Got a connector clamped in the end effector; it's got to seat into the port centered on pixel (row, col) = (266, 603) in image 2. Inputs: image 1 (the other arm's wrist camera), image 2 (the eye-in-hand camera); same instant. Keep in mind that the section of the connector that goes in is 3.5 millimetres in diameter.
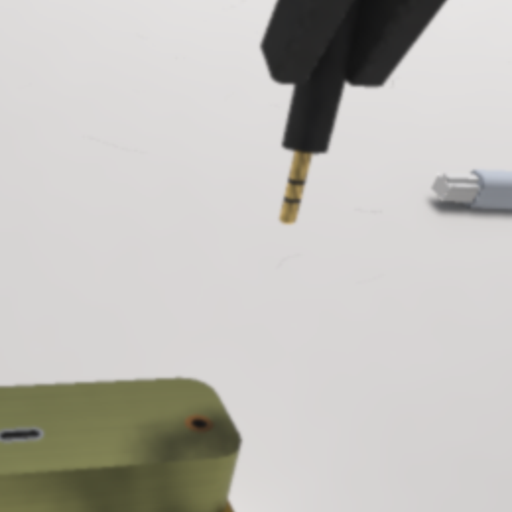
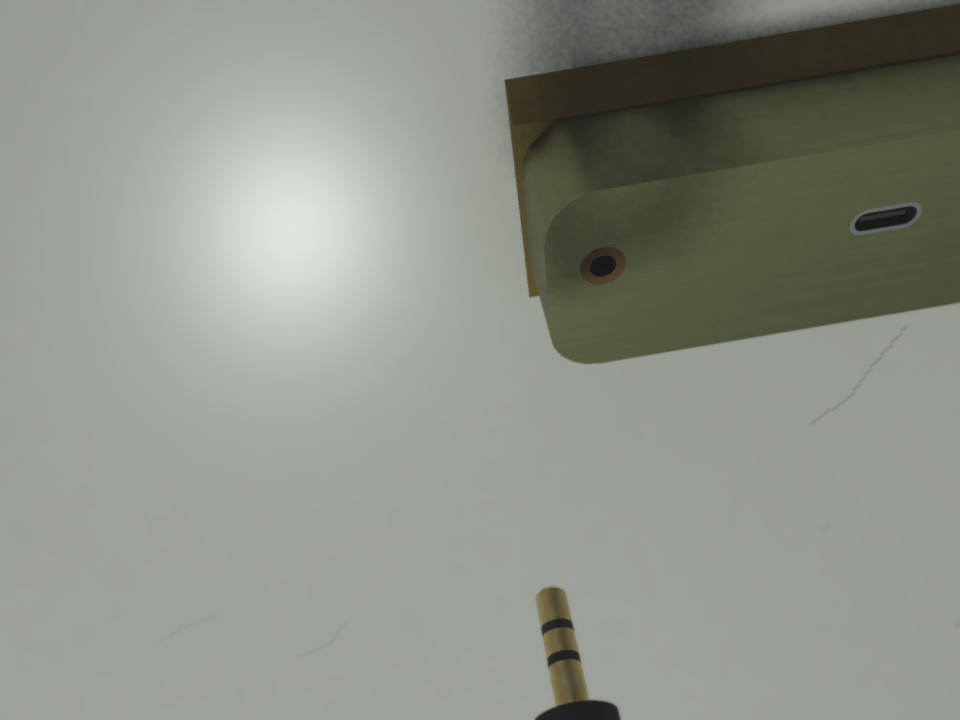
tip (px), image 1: [286, 222]
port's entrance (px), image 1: [199, 423]
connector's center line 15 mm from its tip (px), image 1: [305, 142]
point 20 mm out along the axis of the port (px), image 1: [213, 346]
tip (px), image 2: [549, 591]
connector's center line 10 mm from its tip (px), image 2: [567, 678]
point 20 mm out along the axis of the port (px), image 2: [641, 364]
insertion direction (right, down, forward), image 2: [-0.12, -0.69, 0.71]
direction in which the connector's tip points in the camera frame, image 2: [-0.12, -0.69, 0.71]
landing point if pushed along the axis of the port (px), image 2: [499, 344]
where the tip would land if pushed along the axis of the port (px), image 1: [247, 391]
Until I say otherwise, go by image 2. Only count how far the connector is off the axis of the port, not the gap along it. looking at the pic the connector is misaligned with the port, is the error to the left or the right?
to the left
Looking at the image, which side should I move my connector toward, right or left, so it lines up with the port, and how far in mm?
Right, 18 mm
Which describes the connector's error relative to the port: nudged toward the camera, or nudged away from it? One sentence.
It's nudged away from the camera.
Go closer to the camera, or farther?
Closer.
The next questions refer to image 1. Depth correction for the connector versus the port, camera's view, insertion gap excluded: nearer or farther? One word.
nearer
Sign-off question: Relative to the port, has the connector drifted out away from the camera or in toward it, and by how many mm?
Out away from the camera, 17 mm
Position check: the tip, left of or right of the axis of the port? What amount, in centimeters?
1.0 cm right
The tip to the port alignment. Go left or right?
left
